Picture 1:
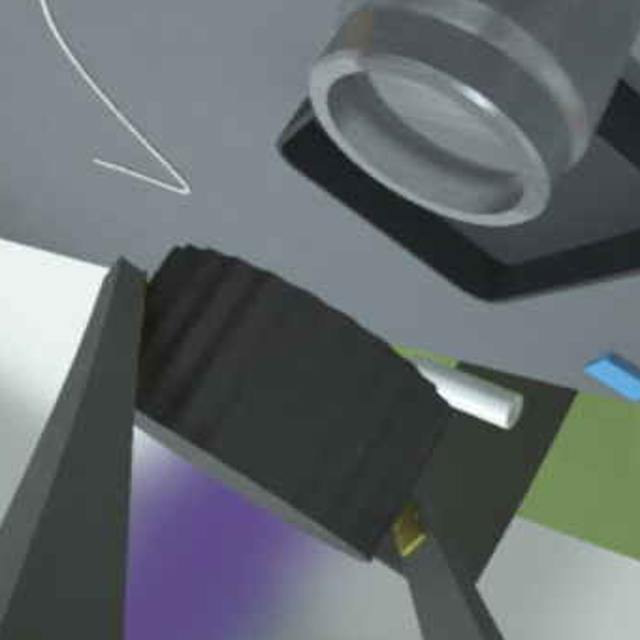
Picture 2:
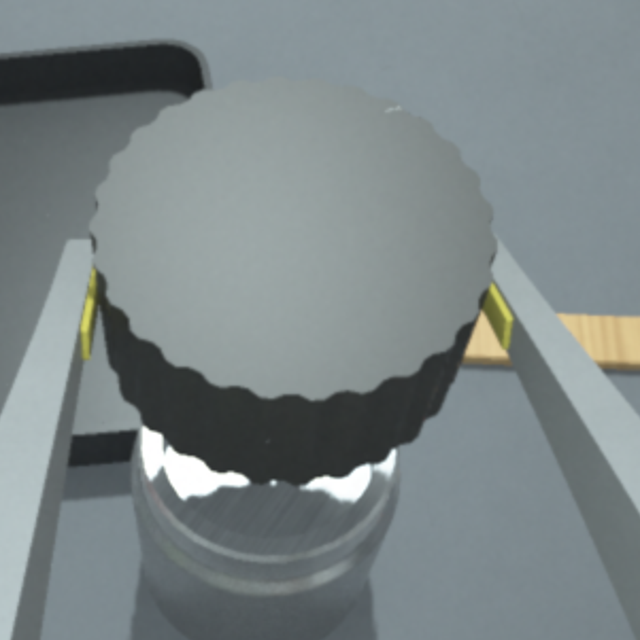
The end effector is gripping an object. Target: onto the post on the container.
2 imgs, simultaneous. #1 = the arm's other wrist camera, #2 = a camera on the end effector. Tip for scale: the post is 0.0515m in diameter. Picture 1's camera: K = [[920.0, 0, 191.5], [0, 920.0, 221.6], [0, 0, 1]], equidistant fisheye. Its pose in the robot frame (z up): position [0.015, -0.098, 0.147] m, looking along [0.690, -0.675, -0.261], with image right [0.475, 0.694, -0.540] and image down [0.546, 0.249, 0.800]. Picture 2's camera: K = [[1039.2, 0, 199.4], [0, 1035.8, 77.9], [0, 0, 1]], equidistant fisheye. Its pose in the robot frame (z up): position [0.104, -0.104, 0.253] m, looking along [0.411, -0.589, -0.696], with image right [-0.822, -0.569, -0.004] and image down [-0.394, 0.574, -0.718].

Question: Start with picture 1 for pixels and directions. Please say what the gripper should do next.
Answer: It's lined up and straight, so guide it straight on.
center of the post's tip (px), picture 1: [423, 147]
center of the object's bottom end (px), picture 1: [307, 342]
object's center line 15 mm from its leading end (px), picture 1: [262, 415]
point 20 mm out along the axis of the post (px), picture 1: [373, 232]
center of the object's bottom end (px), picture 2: [284, 323]
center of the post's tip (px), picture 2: [269, 438]
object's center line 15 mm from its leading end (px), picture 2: [290, 269]
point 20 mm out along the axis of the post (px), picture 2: [275, 390]
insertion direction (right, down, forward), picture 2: [0.00, 0.72, 0.70]
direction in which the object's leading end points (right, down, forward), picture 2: [0.00, 0.72, 0.70]
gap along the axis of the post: 43.6 mm
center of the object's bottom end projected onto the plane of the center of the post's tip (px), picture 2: [270, 441]
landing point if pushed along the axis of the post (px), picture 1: [424, 146]
